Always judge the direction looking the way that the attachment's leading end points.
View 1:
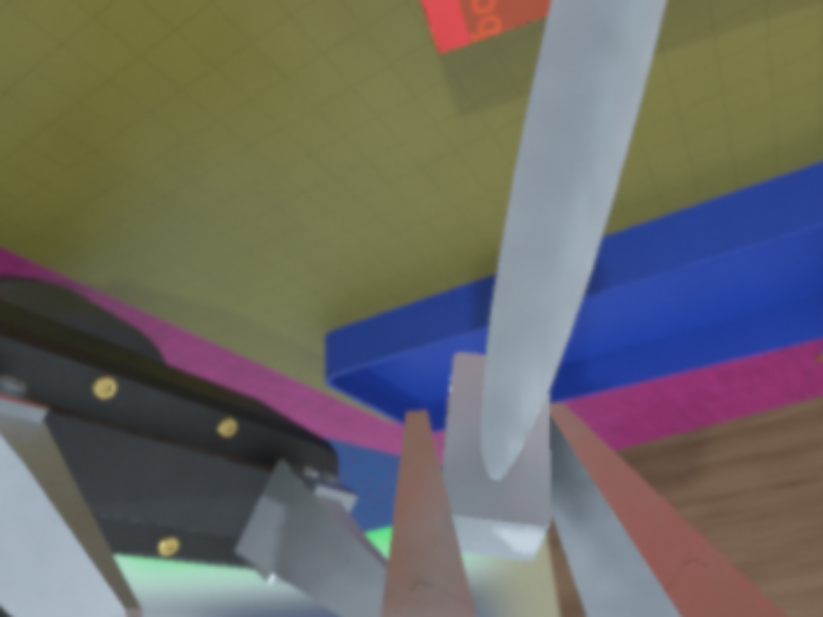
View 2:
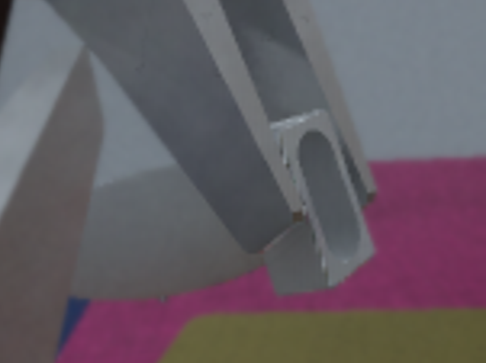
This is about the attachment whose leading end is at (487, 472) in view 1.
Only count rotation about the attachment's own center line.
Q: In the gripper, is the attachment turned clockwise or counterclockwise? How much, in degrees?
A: 12° clockwise

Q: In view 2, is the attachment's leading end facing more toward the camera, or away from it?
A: toward

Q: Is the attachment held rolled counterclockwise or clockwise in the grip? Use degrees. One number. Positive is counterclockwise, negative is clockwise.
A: -12
